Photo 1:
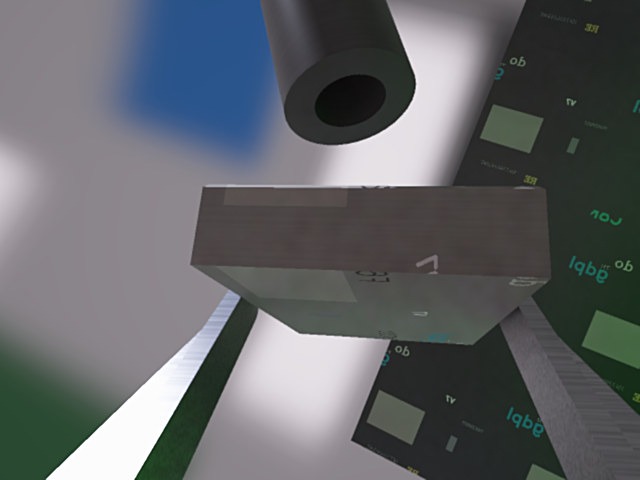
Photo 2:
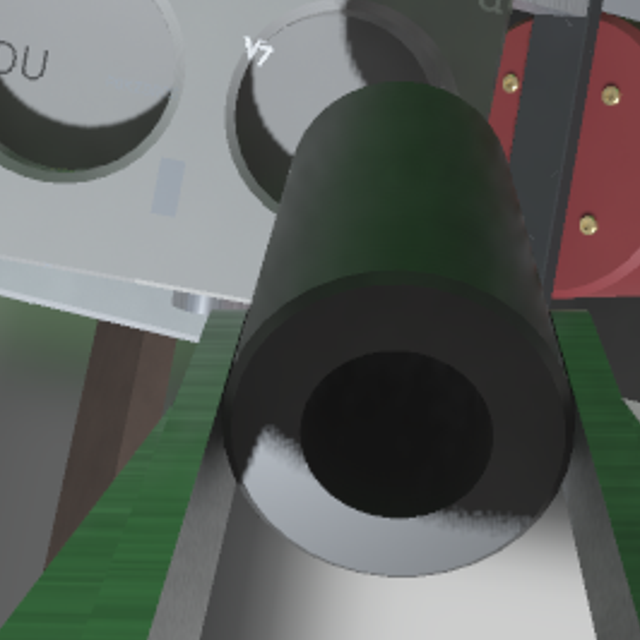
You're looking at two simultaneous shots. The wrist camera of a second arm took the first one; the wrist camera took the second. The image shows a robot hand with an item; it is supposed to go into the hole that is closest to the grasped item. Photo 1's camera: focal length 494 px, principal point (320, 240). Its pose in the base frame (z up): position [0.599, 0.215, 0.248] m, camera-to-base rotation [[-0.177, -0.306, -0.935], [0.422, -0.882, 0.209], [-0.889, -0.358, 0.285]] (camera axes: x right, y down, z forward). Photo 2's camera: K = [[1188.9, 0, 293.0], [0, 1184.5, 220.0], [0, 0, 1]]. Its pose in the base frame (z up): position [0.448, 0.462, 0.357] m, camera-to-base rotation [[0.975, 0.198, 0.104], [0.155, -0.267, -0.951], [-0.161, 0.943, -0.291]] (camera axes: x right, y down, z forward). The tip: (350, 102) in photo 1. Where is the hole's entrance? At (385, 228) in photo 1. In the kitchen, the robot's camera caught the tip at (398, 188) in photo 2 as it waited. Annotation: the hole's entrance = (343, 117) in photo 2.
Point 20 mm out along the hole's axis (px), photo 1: (388, 159)
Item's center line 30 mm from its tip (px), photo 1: (328, 26)
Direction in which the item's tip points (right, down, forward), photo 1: [0.20, 0.87, -0.44]
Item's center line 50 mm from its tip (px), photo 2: (397, 315)
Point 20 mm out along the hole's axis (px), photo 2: (358, 117)
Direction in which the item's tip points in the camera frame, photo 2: [0.09, -0.35, 0.93]
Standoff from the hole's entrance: 34 mm
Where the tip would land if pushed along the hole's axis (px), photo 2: (368, 178)
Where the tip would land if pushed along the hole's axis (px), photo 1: (342, 218)

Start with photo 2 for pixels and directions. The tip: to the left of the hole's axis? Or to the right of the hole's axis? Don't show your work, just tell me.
Right

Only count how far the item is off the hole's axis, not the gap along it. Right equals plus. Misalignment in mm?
5 mm

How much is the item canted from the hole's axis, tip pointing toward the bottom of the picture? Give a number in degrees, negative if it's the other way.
-15.5

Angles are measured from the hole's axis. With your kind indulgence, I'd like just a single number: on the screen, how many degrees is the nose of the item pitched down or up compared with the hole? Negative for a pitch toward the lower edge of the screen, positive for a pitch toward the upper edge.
+15.5°

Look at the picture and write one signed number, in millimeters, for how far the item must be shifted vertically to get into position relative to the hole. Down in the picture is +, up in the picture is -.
-12 mm

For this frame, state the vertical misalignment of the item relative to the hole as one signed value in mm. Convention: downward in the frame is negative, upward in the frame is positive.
-12 mm
